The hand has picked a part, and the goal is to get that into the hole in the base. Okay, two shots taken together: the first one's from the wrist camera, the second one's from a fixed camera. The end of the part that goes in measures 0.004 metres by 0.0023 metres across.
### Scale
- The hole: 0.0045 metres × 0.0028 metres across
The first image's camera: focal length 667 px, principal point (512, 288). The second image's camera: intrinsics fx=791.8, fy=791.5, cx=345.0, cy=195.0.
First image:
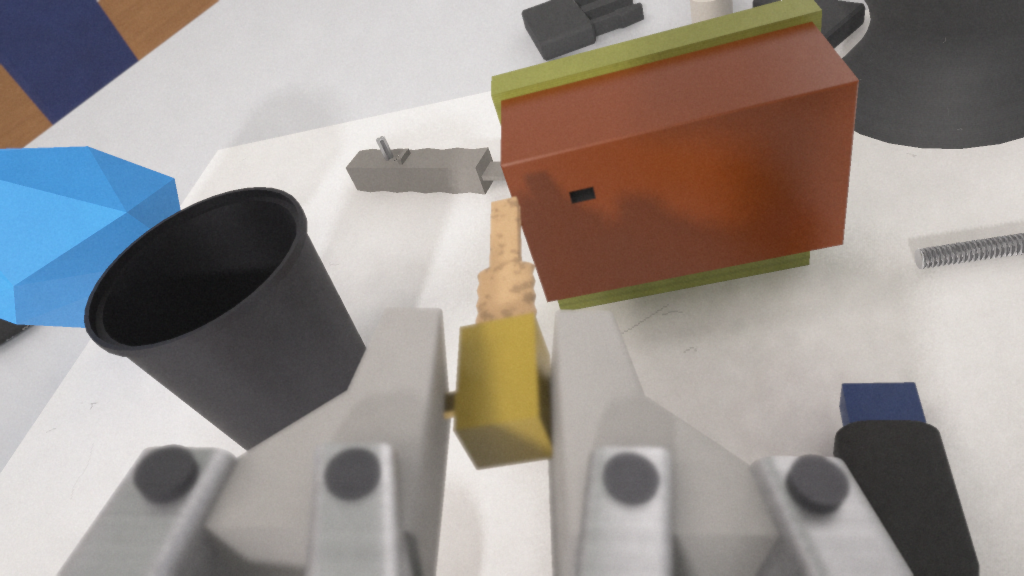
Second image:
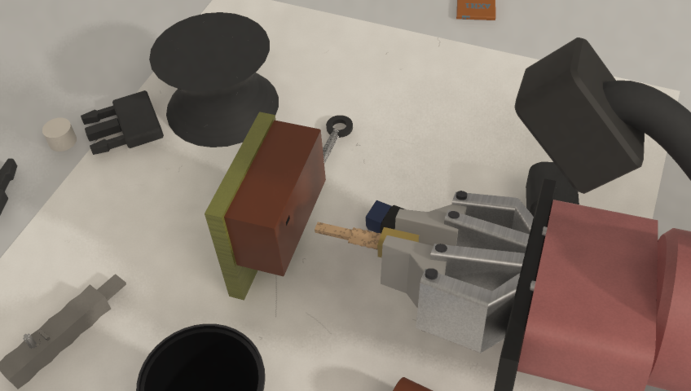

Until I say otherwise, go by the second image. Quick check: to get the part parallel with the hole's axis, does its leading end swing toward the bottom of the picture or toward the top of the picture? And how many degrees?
0 degrees
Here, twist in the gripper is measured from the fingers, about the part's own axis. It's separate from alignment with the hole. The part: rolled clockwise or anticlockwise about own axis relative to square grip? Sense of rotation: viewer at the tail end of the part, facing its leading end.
Anticlockwise
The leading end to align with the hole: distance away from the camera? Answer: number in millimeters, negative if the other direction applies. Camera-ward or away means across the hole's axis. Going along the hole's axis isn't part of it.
18.0
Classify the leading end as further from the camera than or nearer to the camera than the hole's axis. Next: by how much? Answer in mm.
Nearer, 18.0 mm
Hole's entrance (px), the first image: (582, 195)
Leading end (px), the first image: (505, 204)
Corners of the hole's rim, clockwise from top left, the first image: (568, 191), (593, 186), (596, 198), (571, 203)
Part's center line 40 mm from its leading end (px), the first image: (506, 430)
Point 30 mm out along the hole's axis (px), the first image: (598, 314)
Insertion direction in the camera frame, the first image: [-0.01, -0.70, 0.72]
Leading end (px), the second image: (316, 227)
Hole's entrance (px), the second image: (287, 220)
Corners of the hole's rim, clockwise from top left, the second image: (289, 214), (290, 218), (286, 226), (285, 222)
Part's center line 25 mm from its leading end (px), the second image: (375, 240)
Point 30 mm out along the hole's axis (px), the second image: (353, 235)
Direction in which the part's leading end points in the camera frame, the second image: [-0.95, -0.21, 0.23]
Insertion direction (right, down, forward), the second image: [-0.95, -0.21, 0.23]
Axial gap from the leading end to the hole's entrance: 17.8 mm
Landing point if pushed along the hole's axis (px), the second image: (275, 217)
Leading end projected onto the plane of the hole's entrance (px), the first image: (505, 141)
